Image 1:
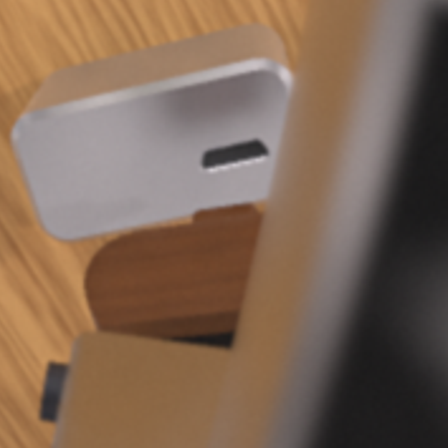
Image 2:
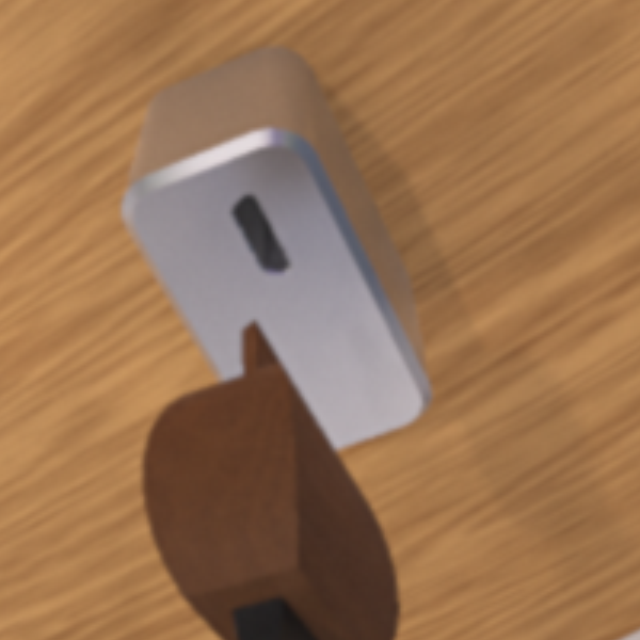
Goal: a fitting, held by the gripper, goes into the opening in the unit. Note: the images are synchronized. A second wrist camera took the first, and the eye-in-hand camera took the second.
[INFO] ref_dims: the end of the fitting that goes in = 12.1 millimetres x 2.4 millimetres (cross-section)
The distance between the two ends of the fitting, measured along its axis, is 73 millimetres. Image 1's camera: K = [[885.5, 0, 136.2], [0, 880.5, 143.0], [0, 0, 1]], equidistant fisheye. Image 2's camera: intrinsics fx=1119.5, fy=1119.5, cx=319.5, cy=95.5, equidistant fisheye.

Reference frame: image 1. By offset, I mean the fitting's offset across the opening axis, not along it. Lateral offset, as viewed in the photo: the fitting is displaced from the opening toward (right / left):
Left

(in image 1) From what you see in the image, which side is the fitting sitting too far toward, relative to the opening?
The left

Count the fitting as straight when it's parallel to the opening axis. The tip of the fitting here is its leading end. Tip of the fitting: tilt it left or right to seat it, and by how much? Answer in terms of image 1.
Left by 6°
